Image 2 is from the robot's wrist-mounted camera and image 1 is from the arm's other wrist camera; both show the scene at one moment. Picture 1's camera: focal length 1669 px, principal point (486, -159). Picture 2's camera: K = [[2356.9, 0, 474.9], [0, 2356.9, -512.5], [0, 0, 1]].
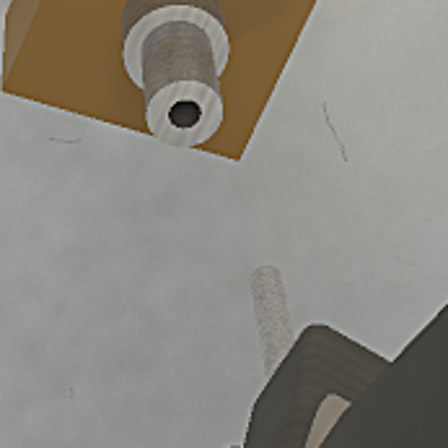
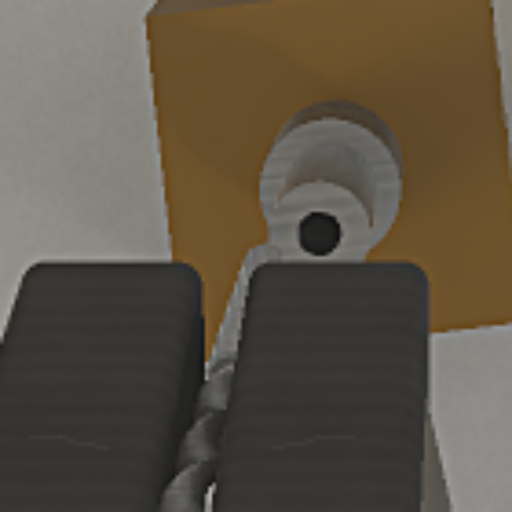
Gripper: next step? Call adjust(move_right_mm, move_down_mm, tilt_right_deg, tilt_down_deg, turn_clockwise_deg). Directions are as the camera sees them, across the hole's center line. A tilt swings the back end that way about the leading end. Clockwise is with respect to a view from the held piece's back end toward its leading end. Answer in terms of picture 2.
adjust(1.8, 5.5, 0, 0, 0)
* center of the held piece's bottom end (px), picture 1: (265, 277)
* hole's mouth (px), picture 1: (185, 114)
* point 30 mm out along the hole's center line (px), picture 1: (206, 274)
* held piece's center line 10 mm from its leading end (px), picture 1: (277, 342)
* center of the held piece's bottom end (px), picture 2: (266, 265)
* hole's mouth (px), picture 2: (319, 233)
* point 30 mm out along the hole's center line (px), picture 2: (290, 347)
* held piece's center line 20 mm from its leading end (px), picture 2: (237, 355)
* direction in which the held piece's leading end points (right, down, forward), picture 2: [0.00, 0.05, 1.00]
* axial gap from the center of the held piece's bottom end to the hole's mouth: 29.7 mm
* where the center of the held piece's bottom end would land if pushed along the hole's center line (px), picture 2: (298, 166)
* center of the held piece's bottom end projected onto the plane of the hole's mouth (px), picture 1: (235, 120)
